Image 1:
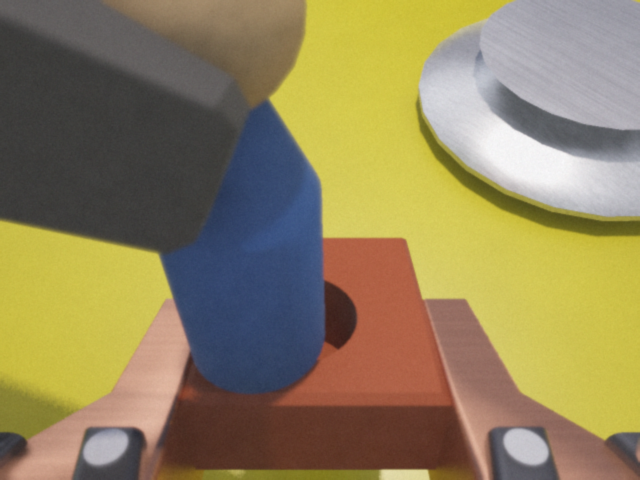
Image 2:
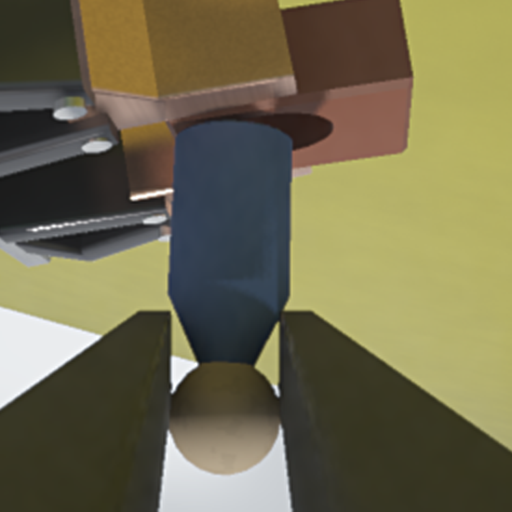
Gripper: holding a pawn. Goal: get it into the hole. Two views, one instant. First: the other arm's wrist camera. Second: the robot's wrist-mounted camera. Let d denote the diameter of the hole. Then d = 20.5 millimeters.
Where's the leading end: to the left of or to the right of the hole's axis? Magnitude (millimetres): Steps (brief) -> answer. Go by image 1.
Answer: Leading end at (258, 336), hole at (291, 314)
Gap along the axis ≈ 1.4 mm
Pushed straight in, it lands at (259, 343)
Its miss has a component of 34.5 px left
Scale that way ≈ 6.64 px/mm
Offset = 34.5 / 6.64 = 5.2 mm
So: Left, 5.2 mm

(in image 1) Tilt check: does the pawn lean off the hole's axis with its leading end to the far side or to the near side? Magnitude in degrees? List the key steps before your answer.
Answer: Leading end at (258, 336)
30 mm back along its center line: (228, 157)
If it were straight, that would be at (240, 139)
The difference has a component of 15.4 px to the near side
At about 3.75 px/mm, that's 15.4 / 3.75 = 4.1 mm
Its back end leans asin(4.1 / 30) = 8° that way, so its leading end points to the far side
So: Far side, 8 degrees

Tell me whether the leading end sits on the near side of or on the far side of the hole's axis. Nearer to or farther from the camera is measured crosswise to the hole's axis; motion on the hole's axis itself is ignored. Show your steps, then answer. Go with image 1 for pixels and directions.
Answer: Image 1: leading end at (258, 336), hole at (291, 314)
Image 2: leading end at (233, 140), hole at (272, 135)
Let g be the gap along the axis, d the offset away from image 1's camera, and s the offset to the right in image 1
s ≈ -5.2 mm
In image 1 it looks -2.9 mm out along the axis: 0.74 g + 0.67 d + 0.03 s = -2.9
In image 2 it looks -6.4 mm across the axis (right is positive): 0.99 d + 0.16 s = -6.4
Solving: g = 1.4 mm, d = -5.6 mm
So: Near side

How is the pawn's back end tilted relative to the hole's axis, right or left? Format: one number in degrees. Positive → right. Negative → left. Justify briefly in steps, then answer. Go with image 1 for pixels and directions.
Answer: Leading end at (258, 336)
30 mm back along its center line: (228, 157)
If it were straight, that would be at (240, 139)
The difference has a component of 11.2 px left
At about 9.51 px/mm, that's 11.2 / 9.51 = 1.2 mm
Its back end leans asin(1.2 / 30) = 2° that way, so its leading end points right
So: -2
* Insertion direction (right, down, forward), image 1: [0.00, 0.82, 0.57]
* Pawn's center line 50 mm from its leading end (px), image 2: (223, 456)
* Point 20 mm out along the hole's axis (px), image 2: (287, 251)
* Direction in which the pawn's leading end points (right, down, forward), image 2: [0.03, -0.95, 0.31]
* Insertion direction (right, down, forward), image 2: [-0.11, -0.95, 0.30]
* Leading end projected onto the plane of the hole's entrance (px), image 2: (232, 132)

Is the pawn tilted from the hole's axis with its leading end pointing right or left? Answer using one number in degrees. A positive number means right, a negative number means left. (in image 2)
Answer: 8

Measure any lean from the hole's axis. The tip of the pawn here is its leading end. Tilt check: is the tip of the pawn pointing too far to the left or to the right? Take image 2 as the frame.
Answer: right

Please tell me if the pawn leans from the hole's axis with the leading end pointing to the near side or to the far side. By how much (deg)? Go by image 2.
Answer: Far side, 1 degree

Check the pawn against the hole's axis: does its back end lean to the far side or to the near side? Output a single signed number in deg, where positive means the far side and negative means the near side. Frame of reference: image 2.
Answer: -1
